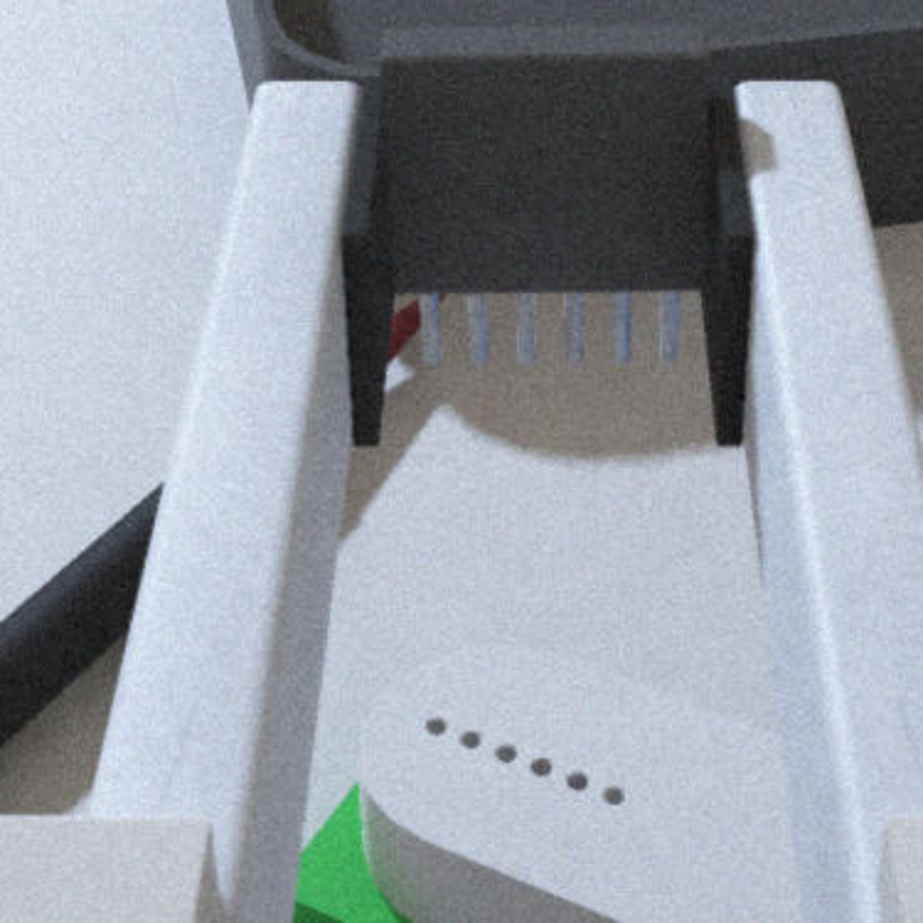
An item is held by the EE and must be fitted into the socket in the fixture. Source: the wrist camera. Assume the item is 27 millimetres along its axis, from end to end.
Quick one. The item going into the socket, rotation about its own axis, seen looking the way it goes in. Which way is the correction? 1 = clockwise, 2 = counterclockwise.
1
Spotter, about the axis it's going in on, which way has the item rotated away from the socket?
Counterclockwise
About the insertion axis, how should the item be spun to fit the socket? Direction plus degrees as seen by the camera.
CW 27°
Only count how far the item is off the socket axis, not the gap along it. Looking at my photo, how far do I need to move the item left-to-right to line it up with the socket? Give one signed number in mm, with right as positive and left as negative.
-2 mm
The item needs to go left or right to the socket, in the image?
Left
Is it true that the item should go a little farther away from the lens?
Yes
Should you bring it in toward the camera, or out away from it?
Out away from it
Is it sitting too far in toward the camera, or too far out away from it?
Too far in toward the camera
